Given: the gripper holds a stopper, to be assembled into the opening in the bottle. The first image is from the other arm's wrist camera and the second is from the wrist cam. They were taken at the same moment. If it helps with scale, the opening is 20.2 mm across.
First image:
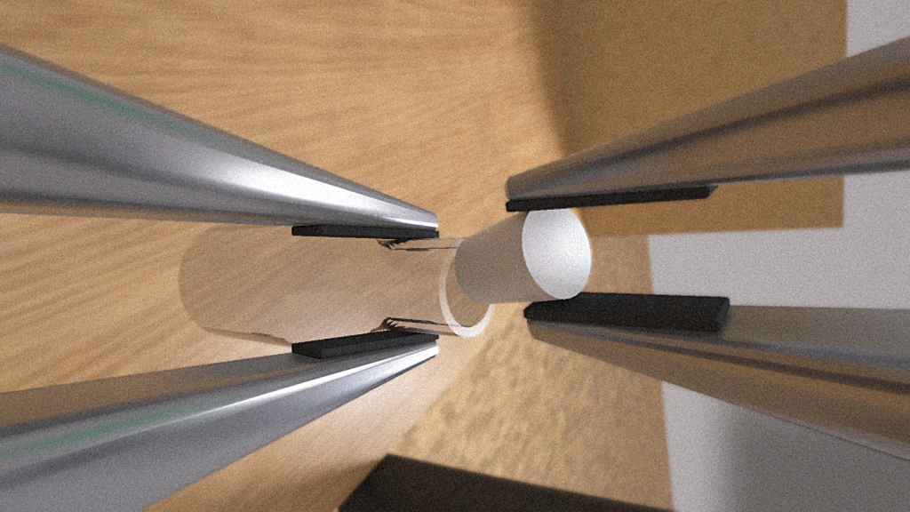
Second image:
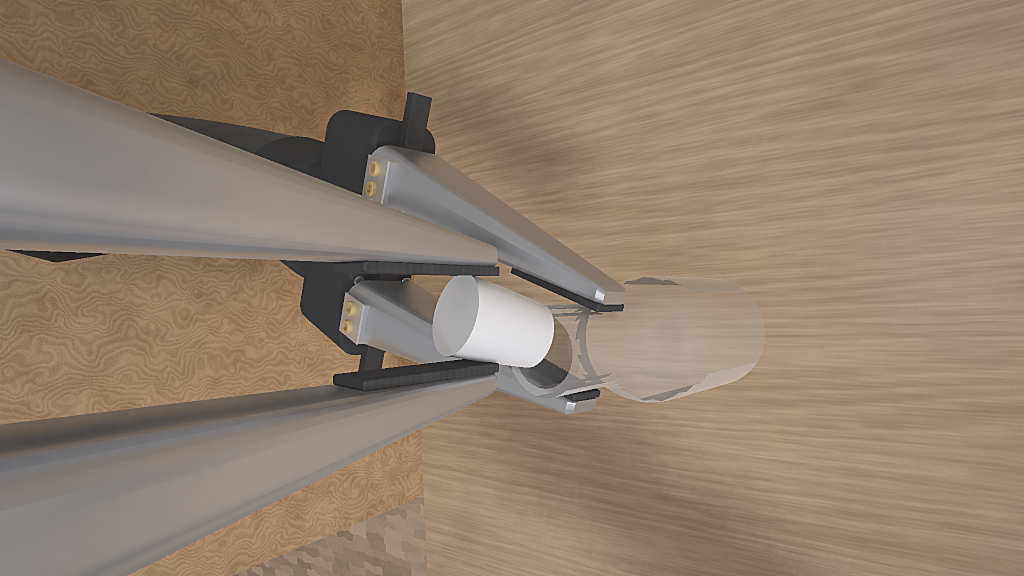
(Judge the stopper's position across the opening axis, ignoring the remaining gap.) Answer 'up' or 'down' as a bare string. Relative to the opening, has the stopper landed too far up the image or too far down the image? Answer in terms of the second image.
up
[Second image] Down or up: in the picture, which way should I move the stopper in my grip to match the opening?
down
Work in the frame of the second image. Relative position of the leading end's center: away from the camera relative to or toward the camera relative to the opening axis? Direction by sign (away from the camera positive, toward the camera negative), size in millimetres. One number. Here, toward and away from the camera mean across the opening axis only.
-0.9
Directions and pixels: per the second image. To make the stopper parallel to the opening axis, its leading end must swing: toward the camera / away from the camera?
away
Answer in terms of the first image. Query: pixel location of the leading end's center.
[483, 268]
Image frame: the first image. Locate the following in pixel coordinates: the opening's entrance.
[470, 286]
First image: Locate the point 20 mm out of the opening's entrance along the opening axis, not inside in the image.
[542, 289]
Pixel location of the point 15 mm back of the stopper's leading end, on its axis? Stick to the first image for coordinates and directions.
[526, 257]
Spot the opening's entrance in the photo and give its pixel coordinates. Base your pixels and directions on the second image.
[542, 351]
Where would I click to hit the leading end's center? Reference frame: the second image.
[532, 334]
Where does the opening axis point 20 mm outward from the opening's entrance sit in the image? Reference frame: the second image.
[490, 357]
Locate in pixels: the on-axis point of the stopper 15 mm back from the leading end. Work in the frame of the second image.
[486, 322]
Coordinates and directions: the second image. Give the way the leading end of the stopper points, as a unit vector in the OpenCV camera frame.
[0.79, 0.25, 0.56]
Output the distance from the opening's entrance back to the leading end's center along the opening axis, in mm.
4.7
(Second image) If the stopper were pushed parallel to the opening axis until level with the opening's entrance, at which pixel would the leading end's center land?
[543, 333]
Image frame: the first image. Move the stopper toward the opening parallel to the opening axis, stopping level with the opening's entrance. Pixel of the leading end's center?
[467, 268]
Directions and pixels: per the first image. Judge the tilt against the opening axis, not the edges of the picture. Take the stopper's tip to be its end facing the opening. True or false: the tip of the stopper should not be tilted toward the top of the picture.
False
